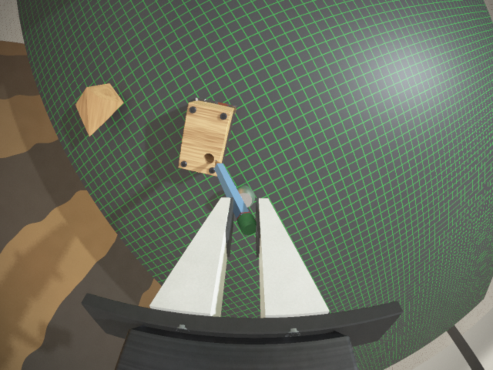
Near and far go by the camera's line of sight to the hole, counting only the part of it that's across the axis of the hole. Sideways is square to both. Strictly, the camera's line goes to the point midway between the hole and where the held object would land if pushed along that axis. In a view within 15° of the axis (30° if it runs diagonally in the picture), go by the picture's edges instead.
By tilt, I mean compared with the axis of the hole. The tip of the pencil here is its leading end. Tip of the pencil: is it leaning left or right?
Left.
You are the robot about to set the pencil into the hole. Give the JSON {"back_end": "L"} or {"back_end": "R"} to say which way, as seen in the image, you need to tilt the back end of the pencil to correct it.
{"back_end": "L"}
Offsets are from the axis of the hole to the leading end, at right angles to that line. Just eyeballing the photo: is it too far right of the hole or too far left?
It's too far right.
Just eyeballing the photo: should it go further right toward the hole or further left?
It should go further left.
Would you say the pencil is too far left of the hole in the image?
No
